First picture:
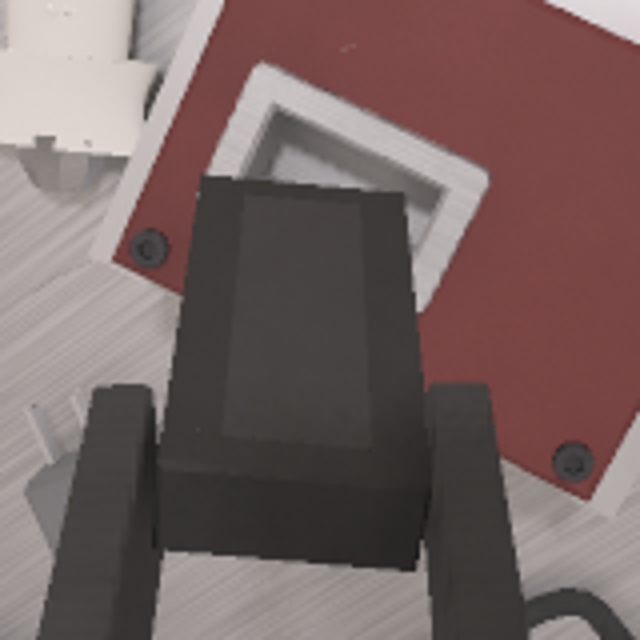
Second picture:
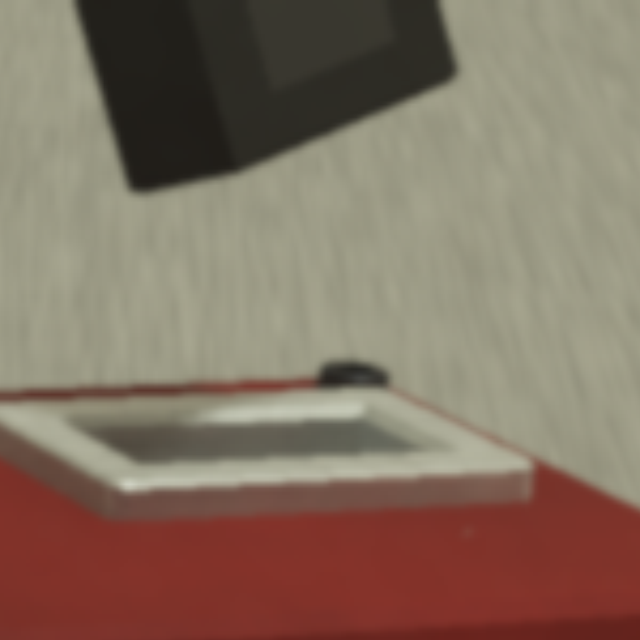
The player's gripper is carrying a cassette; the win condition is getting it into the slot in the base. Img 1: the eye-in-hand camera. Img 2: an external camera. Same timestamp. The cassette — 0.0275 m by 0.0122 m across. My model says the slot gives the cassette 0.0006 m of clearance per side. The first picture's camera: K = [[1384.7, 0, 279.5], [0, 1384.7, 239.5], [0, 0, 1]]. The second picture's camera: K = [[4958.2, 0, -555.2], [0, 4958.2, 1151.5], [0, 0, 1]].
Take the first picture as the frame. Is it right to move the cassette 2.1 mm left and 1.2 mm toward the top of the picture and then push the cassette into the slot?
No. That move goes the wrong way. Swing the cassette's back end 9 degrees left and 22 degrees toward the top of the picture, pivoting on its tip. Twist it 17 degrees clockwise, as seen from its back end. Shift the cassette 2.1 mm right and 1.2 mm toward the top of the picture. Then push it straight in.
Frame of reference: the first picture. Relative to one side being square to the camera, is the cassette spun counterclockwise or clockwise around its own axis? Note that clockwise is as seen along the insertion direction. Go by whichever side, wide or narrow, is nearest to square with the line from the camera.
Clockwise
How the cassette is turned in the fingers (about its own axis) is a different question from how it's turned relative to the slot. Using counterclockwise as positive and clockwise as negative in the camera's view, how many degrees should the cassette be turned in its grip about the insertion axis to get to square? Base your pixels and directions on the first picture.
+7°
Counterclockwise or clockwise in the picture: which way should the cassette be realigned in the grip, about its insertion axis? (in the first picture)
counterclockwise
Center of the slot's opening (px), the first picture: [339, 189]
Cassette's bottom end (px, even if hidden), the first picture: [298, 220]
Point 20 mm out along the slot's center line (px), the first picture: [318, 207]
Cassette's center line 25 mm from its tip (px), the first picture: [295, 325]
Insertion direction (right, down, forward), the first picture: [0.19, -0.17, 0.97]
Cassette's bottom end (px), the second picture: [296, 138]
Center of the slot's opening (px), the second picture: [256, 433]
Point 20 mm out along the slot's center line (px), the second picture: [287, 193]
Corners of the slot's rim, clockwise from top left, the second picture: [65, 418], [362, 405], [447, 448], [144, 461]
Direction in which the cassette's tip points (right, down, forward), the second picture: [0.31, 0.92, 0.23]
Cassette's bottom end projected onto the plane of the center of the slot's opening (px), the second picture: [258, 426]
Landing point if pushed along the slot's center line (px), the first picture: [326, 196]
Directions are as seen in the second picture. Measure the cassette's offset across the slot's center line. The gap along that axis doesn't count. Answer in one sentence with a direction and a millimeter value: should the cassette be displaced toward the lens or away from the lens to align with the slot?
It should be displaced 2.4 mm toward the lens.
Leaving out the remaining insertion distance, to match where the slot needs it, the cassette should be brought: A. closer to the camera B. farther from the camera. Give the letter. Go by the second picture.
A
